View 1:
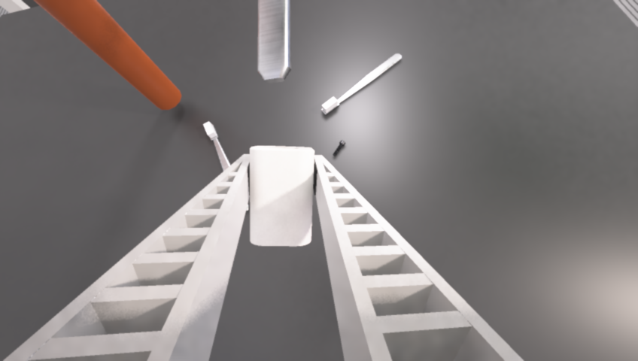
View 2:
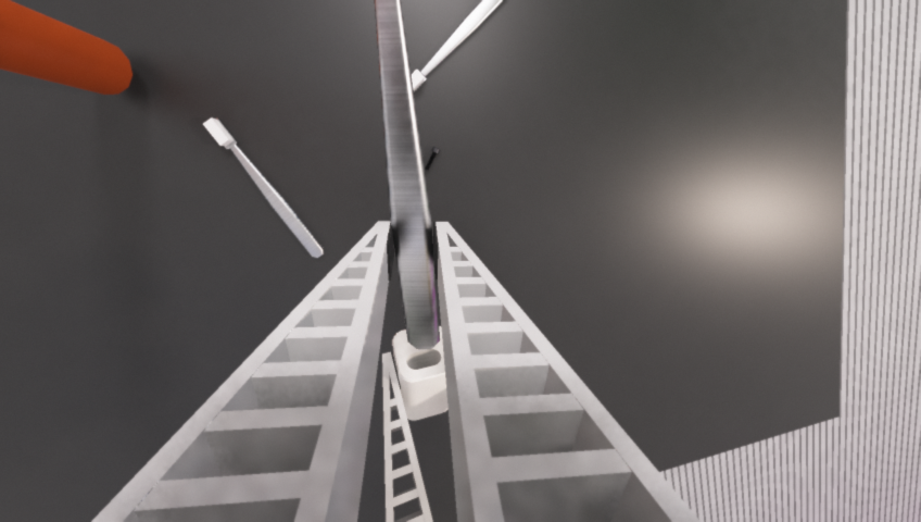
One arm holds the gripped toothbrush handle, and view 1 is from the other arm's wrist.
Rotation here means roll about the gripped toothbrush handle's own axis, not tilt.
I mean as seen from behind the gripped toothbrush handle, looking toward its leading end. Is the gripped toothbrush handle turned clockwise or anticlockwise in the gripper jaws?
clockwise
